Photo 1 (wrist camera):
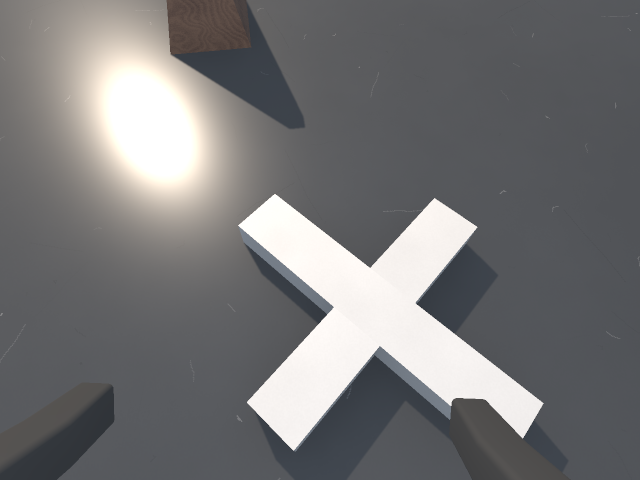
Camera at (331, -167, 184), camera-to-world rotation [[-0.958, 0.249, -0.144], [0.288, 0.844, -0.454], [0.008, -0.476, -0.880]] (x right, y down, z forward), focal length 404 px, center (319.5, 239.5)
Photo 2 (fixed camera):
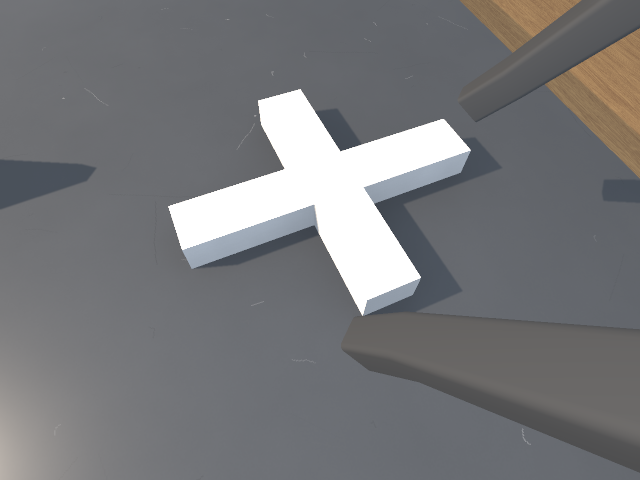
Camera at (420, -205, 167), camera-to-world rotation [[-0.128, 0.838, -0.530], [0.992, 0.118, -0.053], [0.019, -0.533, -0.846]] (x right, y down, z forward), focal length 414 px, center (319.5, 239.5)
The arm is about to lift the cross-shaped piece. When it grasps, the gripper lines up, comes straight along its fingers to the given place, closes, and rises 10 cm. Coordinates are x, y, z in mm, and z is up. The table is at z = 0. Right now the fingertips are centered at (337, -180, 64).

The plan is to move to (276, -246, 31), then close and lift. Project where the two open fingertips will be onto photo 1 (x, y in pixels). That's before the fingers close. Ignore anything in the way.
(279, 219) and (488, 227)

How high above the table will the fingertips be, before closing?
31 mm

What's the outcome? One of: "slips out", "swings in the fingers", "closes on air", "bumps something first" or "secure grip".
closes on air
